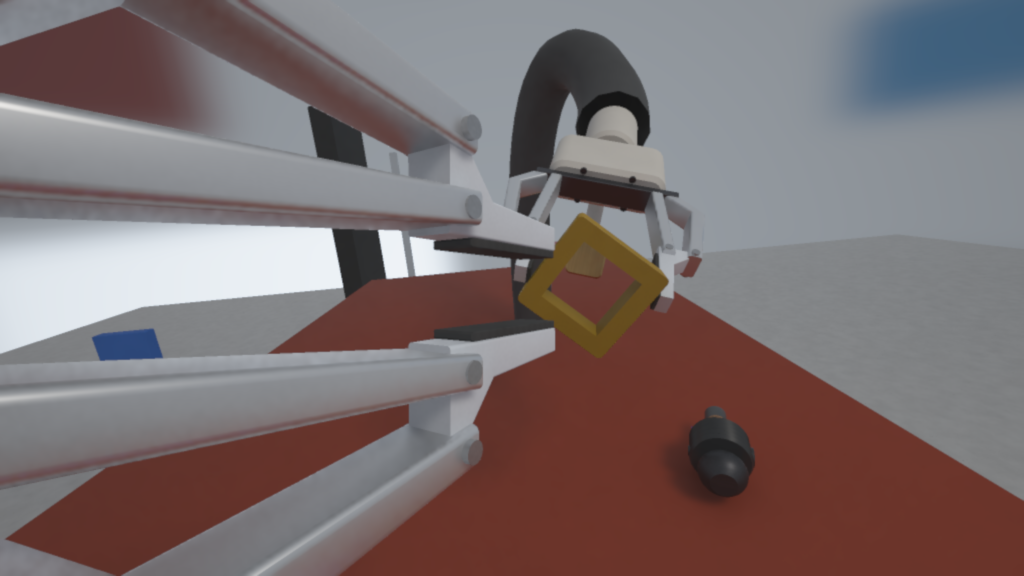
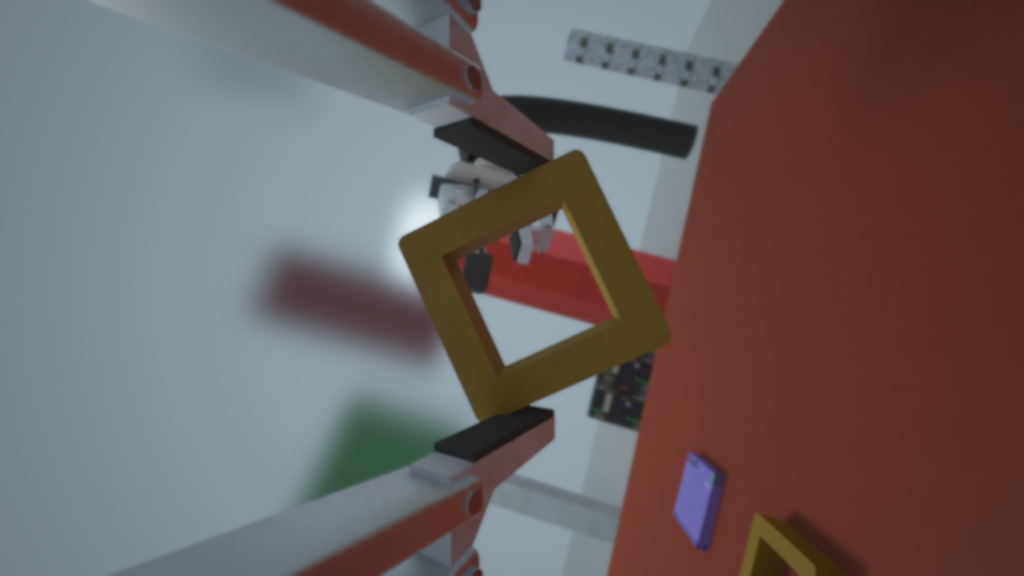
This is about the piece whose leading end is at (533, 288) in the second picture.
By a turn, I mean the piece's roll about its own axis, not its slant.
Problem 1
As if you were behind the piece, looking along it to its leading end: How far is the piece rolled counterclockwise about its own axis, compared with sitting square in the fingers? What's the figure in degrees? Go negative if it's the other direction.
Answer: 25
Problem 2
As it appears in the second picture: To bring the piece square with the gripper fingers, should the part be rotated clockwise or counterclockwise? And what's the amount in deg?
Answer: clockwise, 25°
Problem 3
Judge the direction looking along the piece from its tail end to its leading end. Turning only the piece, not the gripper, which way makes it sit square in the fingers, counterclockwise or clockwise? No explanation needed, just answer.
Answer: clockwise
